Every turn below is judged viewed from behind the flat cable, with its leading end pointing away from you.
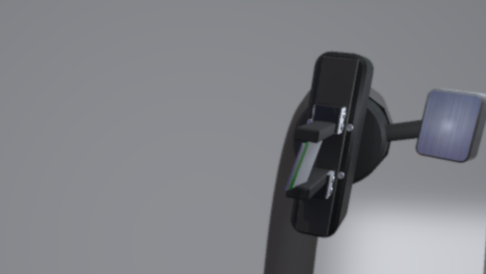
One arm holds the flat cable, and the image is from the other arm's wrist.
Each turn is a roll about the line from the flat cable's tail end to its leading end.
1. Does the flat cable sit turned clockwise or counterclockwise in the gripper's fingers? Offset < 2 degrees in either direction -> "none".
counterclockwise

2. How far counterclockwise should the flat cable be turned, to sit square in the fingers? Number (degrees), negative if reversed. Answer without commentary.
-11.8
